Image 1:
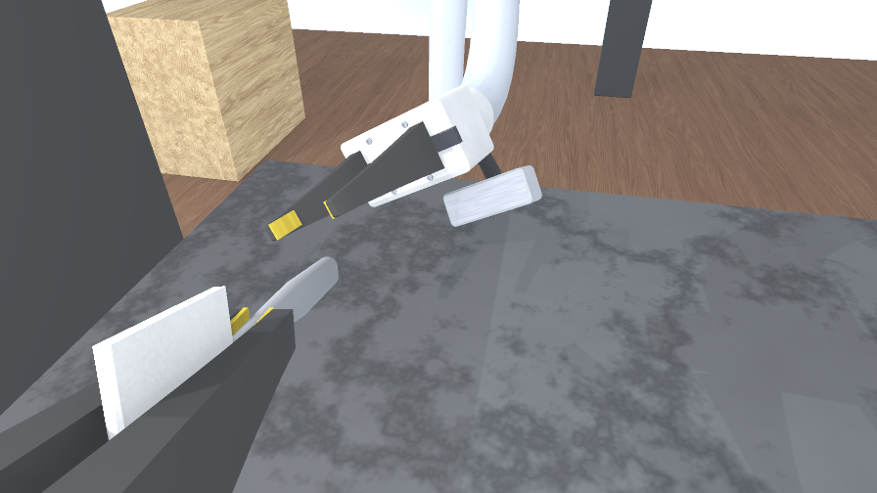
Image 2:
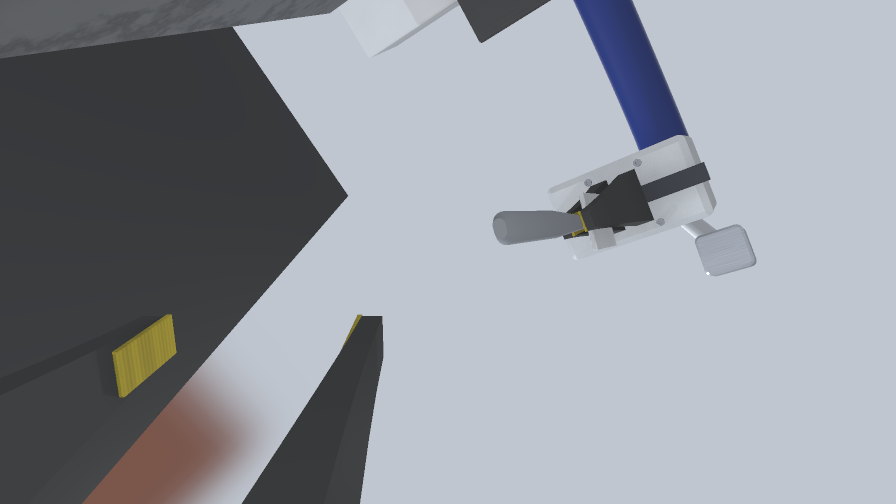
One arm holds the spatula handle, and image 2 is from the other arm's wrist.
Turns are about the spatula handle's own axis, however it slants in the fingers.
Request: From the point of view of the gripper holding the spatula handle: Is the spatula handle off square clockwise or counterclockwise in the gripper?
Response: Counterclockwise
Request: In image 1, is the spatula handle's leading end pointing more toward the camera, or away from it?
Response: Away
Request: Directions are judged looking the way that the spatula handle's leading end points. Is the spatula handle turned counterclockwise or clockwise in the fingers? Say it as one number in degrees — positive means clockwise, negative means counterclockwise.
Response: -5
